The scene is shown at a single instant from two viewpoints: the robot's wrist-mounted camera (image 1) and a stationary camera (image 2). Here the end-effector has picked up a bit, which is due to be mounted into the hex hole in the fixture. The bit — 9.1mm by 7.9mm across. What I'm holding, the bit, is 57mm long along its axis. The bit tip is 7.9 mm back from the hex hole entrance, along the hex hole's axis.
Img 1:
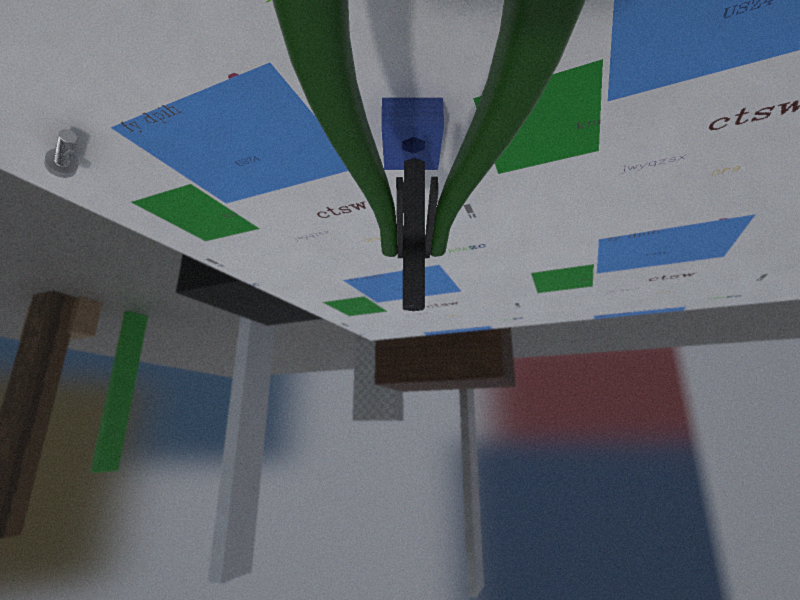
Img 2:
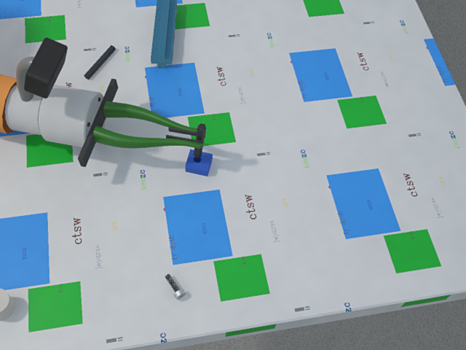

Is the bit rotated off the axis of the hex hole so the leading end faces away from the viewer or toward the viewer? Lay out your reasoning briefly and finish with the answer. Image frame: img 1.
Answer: Leading end at [414, 163]
50 mm back along its center line: [413, 290]
If it were straight, that would be at [415, 286]
The difference has a component of 4.0 px away from the viewer
At about 0.98 px/mm, that's 4.0 / 0.98 = 4.1 mm
Its rear end leans asin(4.1 / 50) = 5° that way, so its leading end points toward the viewer
Final answer: Toward

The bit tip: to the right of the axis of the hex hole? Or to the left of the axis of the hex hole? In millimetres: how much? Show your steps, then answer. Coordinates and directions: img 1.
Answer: Leading end at [414, 163], hex hole at [413, 146]
Gap along the axis ≈ 7.9 mm
Pushed straight in, it lands at [414, 146]
Its miss has a component of 0.6 px to the right
Scale that way ≈ 2.59 px/mm
Offset = 0.6 / 2.59 = 0.2 mm
Final answer: Right, 0.2 mm

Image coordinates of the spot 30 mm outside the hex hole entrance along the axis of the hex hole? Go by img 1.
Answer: [414, 215]

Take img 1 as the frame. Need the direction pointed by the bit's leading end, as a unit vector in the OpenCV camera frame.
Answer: [0.01, -0.97, 0.23]

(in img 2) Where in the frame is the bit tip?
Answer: [197, 154]

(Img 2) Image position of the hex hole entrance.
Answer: [197, 159]

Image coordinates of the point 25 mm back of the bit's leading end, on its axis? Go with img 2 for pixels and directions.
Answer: [199, 142]

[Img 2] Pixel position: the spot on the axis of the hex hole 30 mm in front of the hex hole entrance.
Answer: [197, 144]

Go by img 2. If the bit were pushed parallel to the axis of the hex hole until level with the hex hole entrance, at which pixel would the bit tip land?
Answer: [197, 158]
